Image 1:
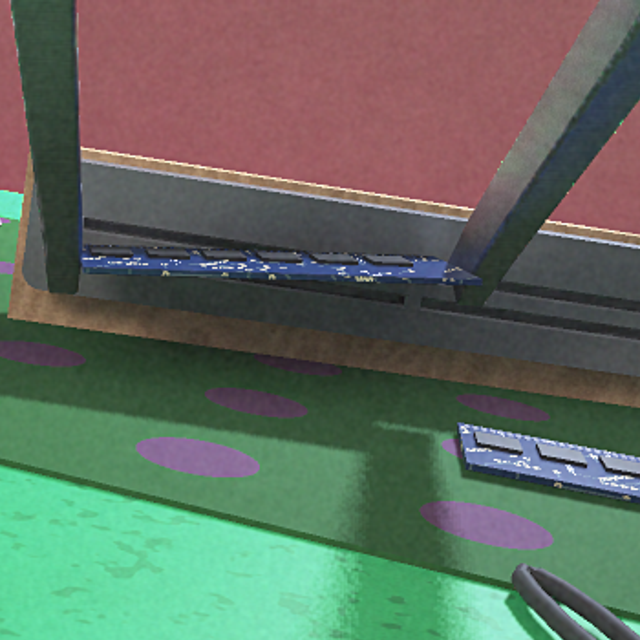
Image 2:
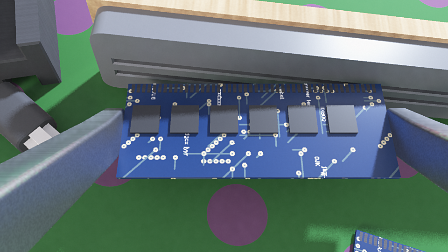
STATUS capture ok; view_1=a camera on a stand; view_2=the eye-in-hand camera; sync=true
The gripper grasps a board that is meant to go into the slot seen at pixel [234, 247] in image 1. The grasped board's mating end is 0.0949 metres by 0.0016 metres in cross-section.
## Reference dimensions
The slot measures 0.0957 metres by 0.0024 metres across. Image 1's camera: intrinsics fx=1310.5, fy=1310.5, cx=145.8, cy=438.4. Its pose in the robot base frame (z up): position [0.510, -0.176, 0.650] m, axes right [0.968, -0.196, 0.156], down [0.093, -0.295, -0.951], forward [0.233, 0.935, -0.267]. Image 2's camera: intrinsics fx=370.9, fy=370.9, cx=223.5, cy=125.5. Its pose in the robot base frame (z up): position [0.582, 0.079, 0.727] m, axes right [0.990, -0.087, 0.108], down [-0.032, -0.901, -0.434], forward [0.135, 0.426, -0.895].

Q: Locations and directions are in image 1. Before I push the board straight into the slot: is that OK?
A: Not yet. Tilt the board's tail end 3 degrees to the left, pivoting on its leading end. Twist it 6 degrees clockwise, as seen from its tail end. Shift the board 5.1 mm to the left and 1.0 mm toward the top of the picture. Then slide it straight in.
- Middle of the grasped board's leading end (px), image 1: (256,253)
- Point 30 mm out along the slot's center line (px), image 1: (251,264)
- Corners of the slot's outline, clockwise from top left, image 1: (61,216), (405,268), (403,277), (59,225)
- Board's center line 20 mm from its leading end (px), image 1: (272,265)
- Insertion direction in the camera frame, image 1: [-0.07, -0.28, 0.96]
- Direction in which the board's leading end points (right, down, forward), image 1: [-0.11, -0.28, 0.95]
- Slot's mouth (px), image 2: (241,74)
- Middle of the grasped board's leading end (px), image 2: (254,84)
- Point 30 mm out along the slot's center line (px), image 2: (238,146)
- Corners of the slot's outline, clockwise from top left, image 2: (117,60), (359,84), (356,87), (118,63)
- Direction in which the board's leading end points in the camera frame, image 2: [0.00, -0.90, 0.44]
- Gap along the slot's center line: 3.9 mm
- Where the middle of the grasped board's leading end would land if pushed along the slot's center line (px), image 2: (254,75)
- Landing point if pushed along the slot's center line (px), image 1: (254,250)
